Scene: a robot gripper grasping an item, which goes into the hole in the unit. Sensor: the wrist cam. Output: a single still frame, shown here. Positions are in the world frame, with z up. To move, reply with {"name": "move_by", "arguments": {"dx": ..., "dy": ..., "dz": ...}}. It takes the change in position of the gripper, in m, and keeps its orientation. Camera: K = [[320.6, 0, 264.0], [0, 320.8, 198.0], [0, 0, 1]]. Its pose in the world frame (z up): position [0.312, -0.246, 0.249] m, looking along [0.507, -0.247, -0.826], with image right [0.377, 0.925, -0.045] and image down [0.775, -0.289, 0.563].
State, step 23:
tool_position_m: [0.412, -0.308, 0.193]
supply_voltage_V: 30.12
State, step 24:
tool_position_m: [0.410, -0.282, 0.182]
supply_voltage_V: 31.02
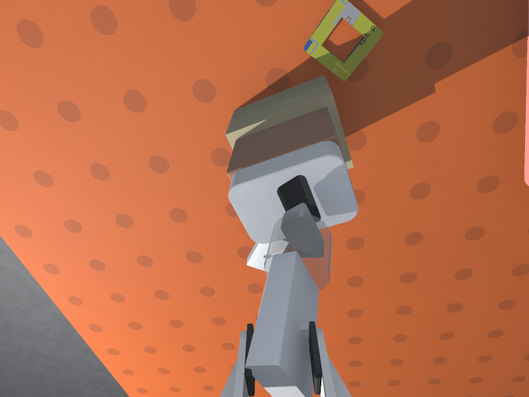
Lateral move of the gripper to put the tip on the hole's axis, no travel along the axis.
{"name": "move_by", "arguments": {"dx": -0.006, "dy": 0.000, "dz": 0.000}}
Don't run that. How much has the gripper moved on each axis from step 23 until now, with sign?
[-0.002, 0.026, -0.011]
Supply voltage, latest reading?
31.02 V
